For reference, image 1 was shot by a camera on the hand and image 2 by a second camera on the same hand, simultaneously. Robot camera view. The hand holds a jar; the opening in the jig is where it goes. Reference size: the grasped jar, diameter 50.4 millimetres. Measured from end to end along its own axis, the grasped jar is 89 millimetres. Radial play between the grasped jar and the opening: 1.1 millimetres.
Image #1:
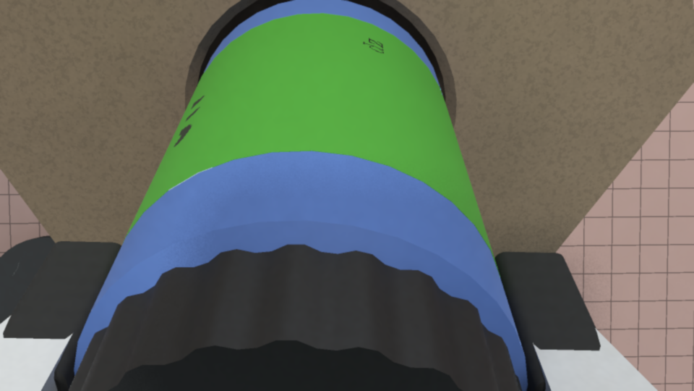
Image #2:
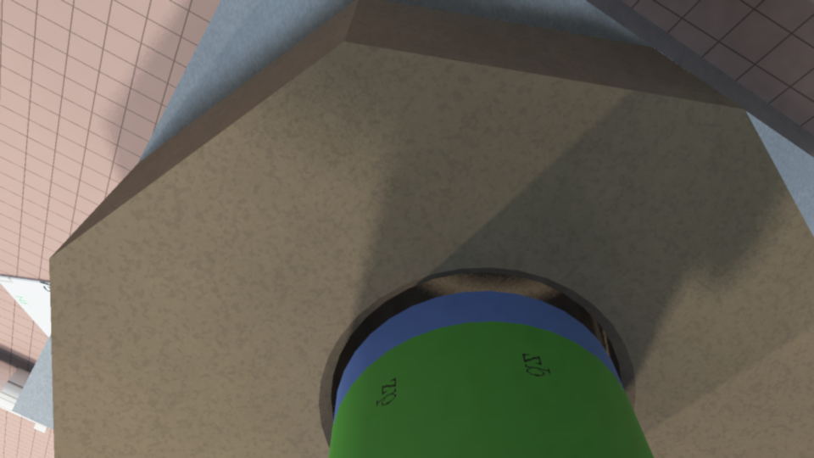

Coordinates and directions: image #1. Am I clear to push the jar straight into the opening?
Yes. It's lined up and straight, so guide it straight in.
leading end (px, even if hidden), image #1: (321, 116)
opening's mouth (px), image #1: (320, 115)
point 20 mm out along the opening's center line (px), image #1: (317, 163)
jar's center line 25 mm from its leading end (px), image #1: (317, 177)
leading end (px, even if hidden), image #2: (476, 408)
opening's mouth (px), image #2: (476, 407)
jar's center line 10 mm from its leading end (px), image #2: (482, 446)
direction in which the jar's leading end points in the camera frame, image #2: [0.00, -0.42, 0.91]
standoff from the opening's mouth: 0 mm
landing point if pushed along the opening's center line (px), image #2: (476, 407)
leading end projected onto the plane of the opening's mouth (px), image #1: (321, 115)
